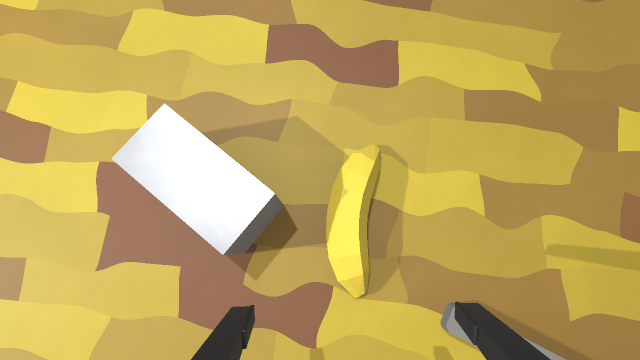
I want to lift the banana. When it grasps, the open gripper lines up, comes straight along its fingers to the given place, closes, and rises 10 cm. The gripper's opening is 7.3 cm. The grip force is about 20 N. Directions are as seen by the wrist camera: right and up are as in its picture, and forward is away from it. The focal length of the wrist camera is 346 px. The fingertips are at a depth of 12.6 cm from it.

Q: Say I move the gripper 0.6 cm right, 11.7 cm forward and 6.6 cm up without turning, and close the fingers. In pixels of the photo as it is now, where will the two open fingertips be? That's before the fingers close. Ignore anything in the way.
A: [295, 154] and [398, 153]

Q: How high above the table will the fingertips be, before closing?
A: 3.1 cm

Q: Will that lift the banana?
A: No.

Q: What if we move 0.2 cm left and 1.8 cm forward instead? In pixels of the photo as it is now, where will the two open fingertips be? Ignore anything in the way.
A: [257, 295] and [431, 293]

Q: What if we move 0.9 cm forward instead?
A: [259, 303] and [445, 300]
